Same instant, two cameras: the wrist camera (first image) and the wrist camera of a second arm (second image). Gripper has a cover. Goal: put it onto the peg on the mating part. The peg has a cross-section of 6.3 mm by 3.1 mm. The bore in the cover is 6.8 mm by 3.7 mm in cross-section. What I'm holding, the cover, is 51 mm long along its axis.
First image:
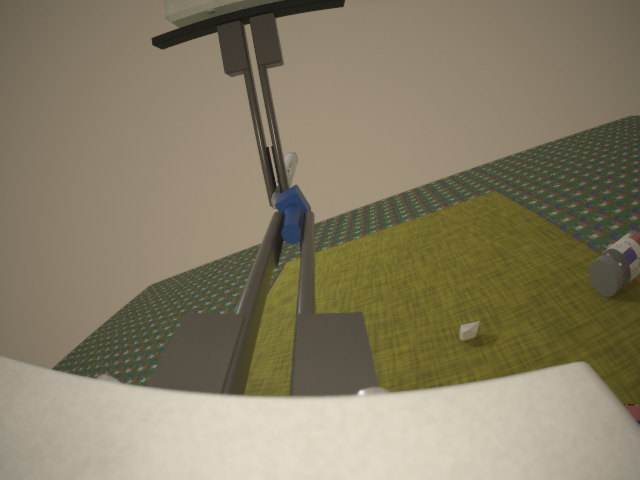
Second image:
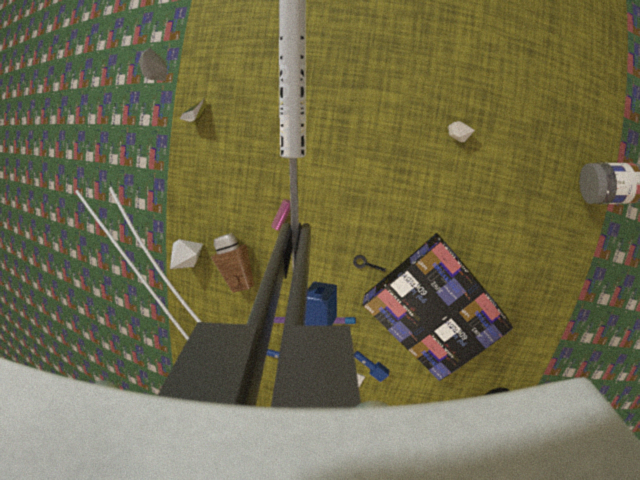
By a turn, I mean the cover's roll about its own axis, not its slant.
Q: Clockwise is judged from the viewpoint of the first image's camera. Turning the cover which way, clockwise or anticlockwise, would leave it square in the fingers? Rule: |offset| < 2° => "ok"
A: Clockwise

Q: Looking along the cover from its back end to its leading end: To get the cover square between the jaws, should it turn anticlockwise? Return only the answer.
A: No
